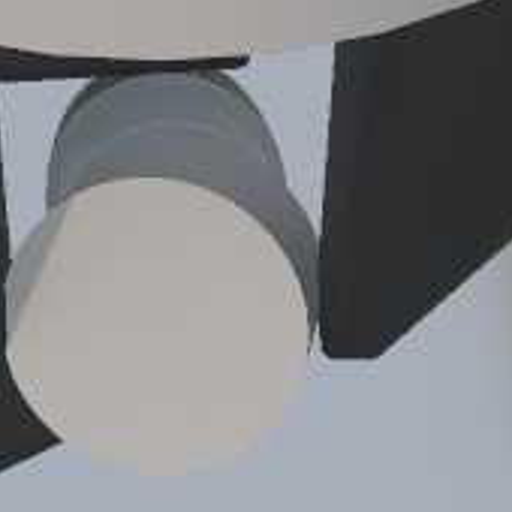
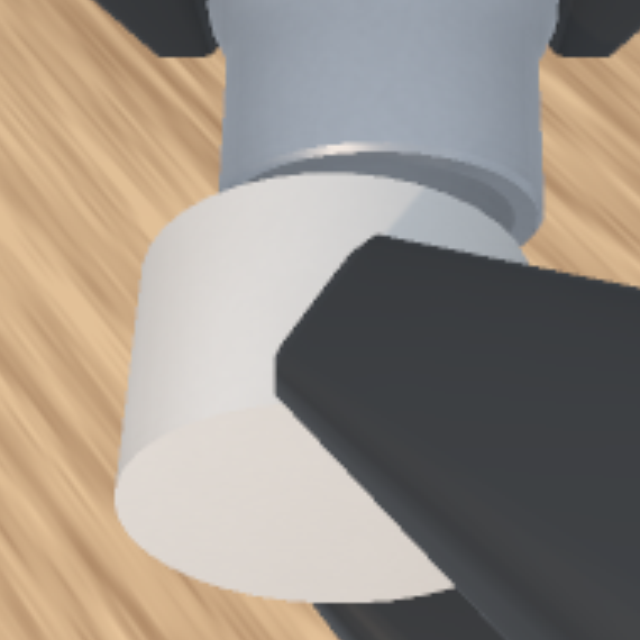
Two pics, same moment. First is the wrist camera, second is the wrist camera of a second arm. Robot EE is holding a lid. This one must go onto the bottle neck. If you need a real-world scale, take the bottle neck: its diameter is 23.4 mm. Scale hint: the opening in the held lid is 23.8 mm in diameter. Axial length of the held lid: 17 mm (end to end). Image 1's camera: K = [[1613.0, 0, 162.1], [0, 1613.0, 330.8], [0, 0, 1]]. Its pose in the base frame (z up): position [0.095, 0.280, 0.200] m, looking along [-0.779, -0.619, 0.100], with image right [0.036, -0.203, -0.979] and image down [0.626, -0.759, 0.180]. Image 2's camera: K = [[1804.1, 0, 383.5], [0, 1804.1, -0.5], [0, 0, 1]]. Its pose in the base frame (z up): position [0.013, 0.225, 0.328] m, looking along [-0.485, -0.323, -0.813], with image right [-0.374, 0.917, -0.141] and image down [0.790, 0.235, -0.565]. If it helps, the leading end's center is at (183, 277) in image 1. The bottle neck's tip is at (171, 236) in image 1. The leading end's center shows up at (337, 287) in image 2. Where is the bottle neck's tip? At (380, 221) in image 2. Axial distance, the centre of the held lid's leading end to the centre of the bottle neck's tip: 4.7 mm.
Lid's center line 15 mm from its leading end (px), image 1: (156, 323)
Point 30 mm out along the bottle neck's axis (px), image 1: (182, 323)
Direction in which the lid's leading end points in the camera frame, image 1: [0.17, -0.31, 0.94]
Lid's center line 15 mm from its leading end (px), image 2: (330, 482)
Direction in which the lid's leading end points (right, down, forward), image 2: [0.01, -0.74, 0.68]
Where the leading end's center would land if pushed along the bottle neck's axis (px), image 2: (338, 225)
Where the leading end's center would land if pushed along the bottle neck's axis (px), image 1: (181, 265)

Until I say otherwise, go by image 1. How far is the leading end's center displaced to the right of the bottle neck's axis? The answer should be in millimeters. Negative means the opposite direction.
1

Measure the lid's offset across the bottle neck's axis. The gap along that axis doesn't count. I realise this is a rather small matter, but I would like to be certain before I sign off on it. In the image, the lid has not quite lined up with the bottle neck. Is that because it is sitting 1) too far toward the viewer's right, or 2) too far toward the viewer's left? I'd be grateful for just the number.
1

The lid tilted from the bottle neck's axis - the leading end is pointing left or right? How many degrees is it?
Right, 11 degrees

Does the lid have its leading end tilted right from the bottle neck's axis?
Yes

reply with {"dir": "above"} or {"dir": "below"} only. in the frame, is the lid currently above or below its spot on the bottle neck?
{"dir": "below"}

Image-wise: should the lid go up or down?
Up
